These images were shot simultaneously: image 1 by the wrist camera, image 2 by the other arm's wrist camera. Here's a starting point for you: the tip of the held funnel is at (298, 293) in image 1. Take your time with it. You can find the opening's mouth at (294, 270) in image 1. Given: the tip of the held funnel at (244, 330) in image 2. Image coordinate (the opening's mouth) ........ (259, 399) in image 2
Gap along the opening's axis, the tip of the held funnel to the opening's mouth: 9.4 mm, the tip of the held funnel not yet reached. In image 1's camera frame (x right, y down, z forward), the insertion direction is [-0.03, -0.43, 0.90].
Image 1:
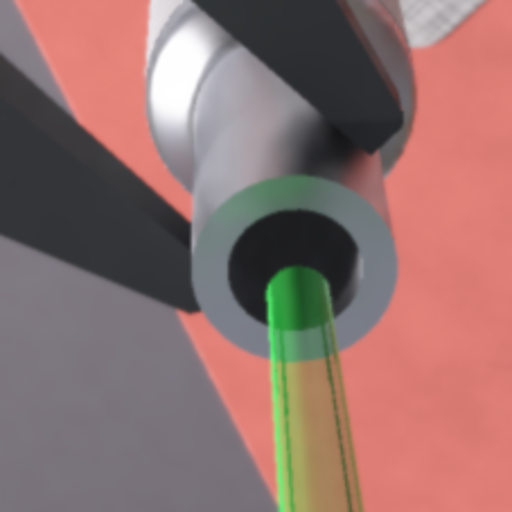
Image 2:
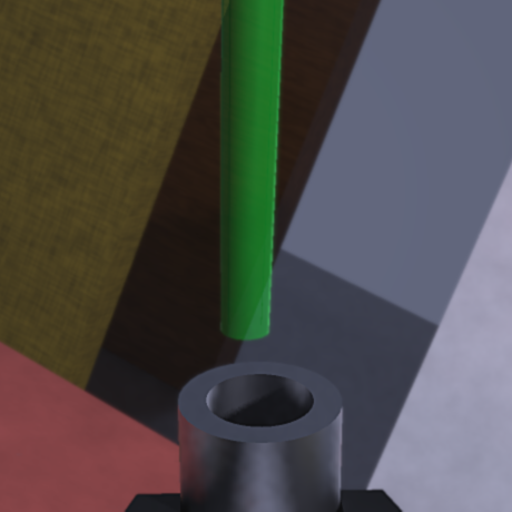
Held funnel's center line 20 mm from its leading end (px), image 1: (312, 423)
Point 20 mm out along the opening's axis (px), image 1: (303, 380)
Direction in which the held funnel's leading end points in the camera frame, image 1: [-0.05, -0.48, 0.88]
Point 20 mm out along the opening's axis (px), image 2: (259, 232)
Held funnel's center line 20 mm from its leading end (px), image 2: (248, 149)
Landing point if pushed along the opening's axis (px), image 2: (245, 407)
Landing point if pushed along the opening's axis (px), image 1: (294, 245)
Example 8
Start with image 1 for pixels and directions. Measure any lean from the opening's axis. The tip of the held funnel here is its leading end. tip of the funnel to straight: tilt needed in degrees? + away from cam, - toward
+3°
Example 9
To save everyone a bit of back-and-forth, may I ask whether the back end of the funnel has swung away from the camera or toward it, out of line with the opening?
Away
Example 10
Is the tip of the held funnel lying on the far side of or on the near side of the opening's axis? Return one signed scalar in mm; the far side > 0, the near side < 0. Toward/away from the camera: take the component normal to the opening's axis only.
-2.5
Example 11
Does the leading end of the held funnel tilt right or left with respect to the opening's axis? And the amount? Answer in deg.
1° left
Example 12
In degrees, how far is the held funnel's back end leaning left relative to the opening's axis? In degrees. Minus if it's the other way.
-1
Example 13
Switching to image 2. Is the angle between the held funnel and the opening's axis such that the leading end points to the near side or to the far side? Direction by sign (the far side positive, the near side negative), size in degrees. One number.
-3
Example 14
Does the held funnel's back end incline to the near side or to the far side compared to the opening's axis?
Far side
